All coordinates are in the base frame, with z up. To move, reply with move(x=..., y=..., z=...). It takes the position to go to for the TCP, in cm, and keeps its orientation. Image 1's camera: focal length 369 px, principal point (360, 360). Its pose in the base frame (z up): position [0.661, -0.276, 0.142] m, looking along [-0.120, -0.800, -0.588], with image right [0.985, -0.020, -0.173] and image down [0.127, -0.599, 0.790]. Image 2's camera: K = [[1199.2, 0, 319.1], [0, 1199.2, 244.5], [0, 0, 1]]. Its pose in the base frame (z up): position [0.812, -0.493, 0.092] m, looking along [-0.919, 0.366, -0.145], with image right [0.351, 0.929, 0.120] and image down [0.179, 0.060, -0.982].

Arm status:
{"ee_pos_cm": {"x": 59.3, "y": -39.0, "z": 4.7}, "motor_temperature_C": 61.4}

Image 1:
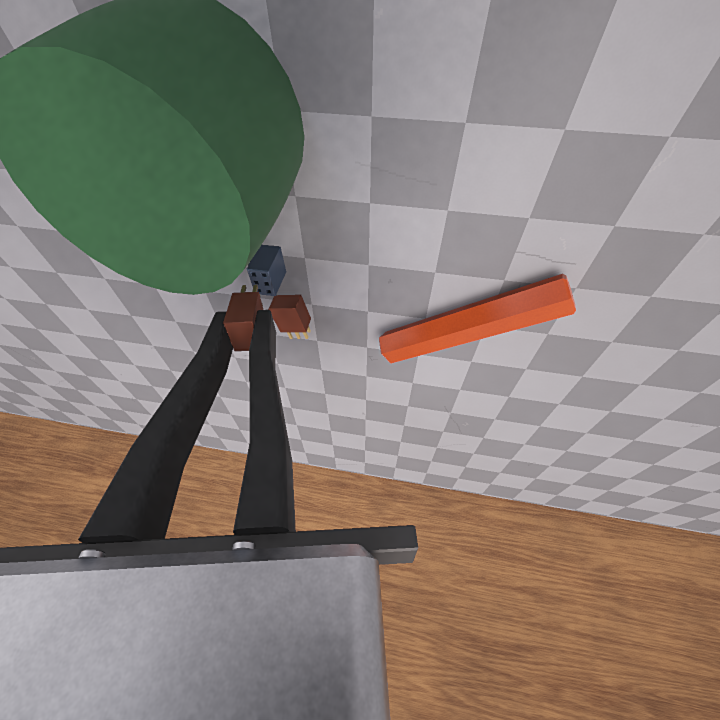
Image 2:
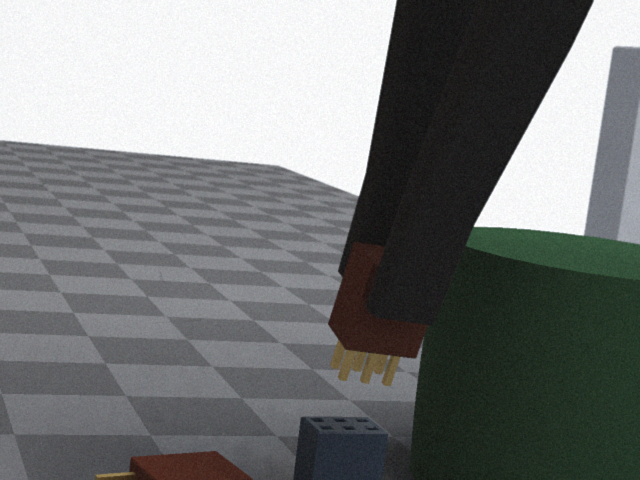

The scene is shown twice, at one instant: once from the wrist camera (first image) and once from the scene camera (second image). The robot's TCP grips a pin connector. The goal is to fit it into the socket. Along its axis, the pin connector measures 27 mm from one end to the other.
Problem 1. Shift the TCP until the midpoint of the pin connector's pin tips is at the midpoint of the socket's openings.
move(x=59.3, y=-39.2, z=3.6)
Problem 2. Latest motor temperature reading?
61.4 C
